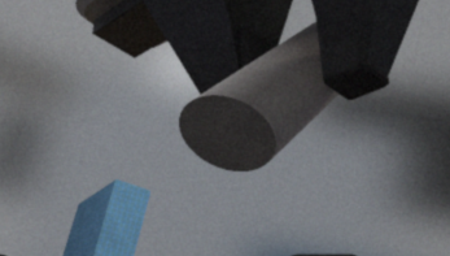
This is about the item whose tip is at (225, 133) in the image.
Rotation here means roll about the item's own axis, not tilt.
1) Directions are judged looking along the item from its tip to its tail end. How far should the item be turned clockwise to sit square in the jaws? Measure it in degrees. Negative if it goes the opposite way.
-31
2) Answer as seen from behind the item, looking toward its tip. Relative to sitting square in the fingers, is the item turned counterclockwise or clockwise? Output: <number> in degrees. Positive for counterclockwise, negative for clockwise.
31
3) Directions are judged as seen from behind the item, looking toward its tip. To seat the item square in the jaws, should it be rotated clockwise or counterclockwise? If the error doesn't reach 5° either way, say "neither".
Clockwise
